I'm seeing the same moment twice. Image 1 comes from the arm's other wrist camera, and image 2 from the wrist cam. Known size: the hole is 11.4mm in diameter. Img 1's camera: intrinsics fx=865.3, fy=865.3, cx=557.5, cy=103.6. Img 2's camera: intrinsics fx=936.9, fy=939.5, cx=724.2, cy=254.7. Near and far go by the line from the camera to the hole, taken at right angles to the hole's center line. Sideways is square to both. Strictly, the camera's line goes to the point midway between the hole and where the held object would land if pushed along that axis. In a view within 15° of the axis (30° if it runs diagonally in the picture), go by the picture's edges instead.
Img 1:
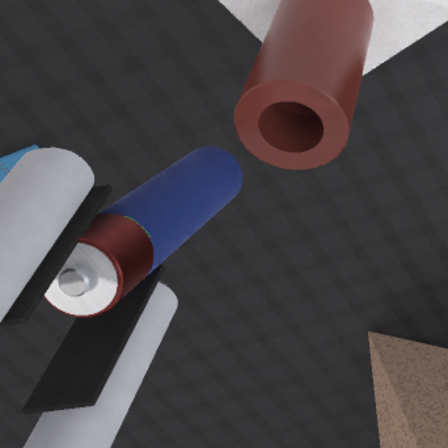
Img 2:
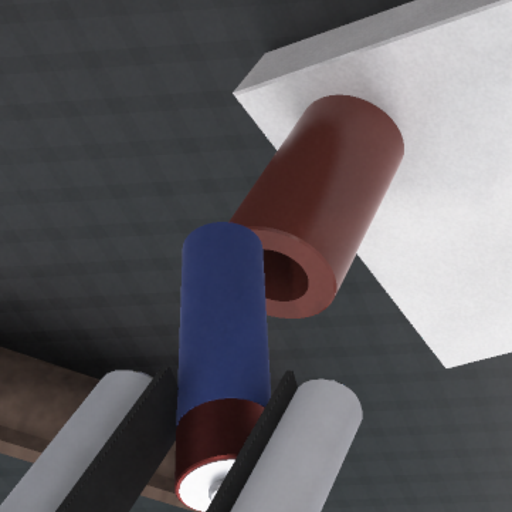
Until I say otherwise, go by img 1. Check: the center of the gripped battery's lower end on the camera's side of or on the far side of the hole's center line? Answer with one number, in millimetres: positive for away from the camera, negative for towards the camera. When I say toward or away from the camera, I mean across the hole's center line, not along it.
8
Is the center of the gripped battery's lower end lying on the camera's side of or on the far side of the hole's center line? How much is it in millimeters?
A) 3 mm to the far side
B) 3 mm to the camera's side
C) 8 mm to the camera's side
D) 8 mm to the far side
D
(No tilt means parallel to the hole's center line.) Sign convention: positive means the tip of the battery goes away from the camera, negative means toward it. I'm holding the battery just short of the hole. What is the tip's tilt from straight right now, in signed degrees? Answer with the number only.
19
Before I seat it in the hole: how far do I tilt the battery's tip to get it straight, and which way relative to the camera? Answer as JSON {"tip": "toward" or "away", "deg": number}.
{"tip": "toward", "deg": 19}
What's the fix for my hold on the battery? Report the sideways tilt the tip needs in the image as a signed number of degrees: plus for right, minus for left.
-12°
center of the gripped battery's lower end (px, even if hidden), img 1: (212, 175)
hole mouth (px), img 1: (291, 127)
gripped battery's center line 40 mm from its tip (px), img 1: (94, 266)
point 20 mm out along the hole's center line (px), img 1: (267, 201)
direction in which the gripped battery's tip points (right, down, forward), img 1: [-0.02, -0.21, 0.98]
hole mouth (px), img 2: (273, 275)
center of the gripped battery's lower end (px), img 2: (223, 248)
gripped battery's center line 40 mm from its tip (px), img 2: (225, 459)
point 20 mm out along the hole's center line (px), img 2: (221, 365)
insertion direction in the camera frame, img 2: [0.01, -0.64, 0.77]
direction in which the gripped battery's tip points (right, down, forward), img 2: [-0.37, -0.64, 0.68]
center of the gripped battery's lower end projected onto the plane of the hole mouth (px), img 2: (246, 213)
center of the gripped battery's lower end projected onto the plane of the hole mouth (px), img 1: (224, 145)
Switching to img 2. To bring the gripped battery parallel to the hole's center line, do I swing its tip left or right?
right
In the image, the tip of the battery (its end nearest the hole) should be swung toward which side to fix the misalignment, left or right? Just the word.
right
